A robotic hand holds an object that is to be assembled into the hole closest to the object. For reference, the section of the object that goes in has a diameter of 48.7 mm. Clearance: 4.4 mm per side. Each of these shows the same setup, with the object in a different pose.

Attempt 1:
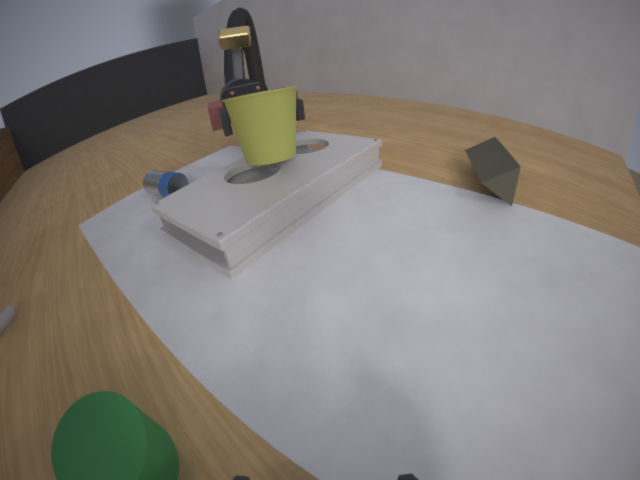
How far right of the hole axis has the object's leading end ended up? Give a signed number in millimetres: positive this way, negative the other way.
+20.6
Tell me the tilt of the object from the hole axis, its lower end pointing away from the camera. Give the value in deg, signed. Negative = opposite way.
-6
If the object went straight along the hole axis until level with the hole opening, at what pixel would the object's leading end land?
[272, 167]
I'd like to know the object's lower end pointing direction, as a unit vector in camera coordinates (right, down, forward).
[0.13, 0.86, 0.49]

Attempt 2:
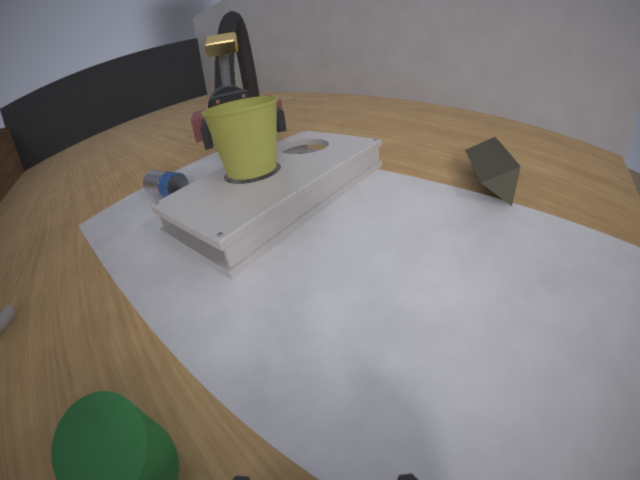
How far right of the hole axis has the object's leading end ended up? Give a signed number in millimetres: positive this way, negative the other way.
+0.3
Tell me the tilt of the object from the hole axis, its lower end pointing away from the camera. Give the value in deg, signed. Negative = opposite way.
0
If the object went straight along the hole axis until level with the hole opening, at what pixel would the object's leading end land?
[252, 172]
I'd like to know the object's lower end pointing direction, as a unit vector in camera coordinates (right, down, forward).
[0.09, 0.81, 0.58]
